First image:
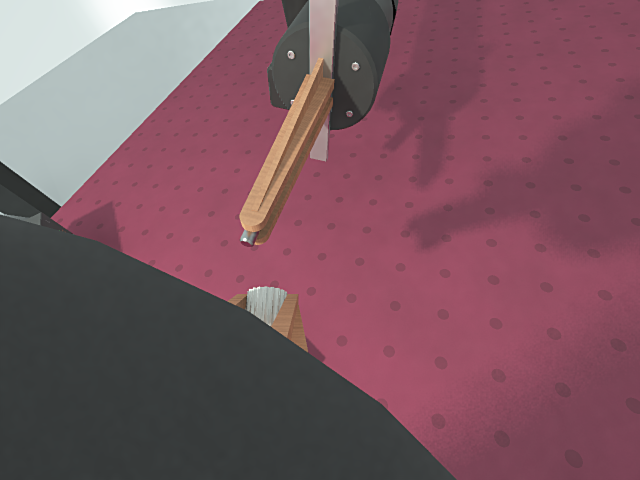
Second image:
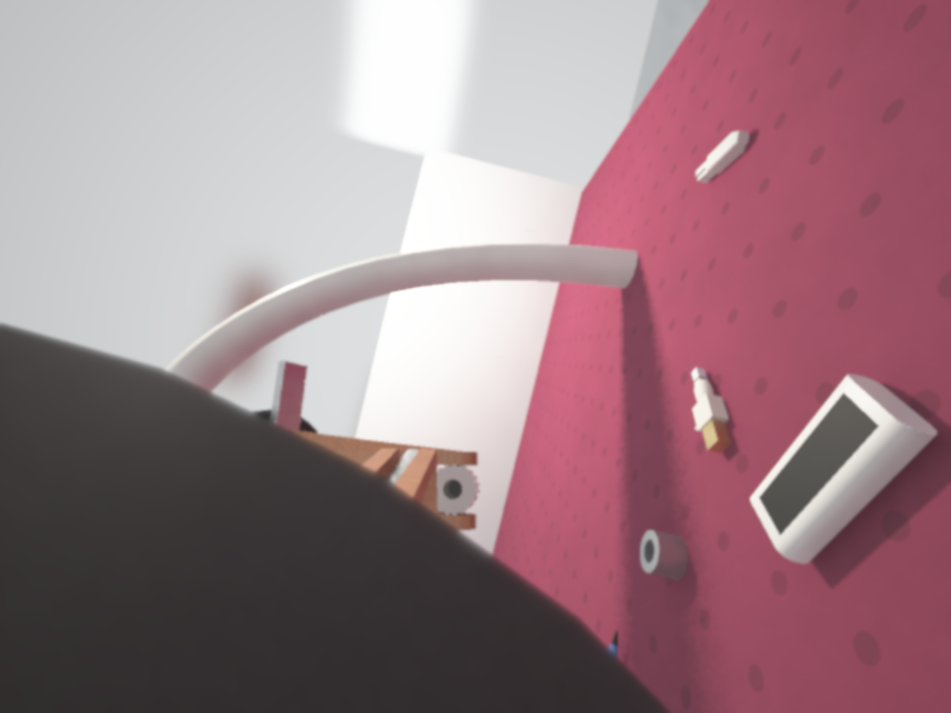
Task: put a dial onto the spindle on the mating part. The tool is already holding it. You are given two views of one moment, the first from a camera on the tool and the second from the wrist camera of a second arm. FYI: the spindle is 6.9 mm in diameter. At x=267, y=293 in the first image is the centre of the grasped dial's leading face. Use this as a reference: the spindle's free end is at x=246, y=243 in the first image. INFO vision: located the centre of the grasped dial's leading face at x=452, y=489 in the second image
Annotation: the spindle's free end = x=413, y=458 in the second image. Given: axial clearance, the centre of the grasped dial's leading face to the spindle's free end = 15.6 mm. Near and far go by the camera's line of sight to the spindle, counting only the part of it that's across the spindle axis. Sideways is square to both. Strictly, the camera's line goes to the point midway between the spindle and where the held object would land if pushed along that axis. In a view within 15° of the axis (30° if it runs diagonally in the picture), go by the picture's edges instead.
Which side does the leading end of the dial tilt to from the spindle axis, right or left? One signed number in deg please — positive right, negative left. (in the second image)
-7.8

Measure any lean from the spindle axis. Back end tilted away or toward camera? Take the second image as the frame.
away

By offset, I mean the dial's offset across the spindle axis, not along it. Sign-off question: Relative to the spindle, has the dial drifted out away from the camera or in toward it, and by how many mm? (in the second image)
Out away from the camera, 10.0 mm

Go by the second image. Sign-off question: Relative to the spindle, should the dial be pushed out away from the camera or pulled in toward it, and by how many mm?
In toward the camera, 10.0 mm
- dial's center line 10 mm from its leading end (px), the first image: x=265, y=314
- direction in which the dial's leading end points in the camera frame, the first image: [0.00, -0.87, 0.48]
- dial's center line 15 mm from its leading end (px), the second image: x=456, y=488
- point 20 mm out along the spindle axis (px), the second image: x=421, y=445
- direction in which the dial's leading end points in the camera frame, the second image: [-0.05, -0.27, -0.96]
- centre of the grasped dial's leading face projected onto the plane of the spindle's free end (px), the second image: x=449, y=503
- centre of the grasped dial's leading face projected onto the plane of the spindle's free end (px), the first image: x=279, y=264

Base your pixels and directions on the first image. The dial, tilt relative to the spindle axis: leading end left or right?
left

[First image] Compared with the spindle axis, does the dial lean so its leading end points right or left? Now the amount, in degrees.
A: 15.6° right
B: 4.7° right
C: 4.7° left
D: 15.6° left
D
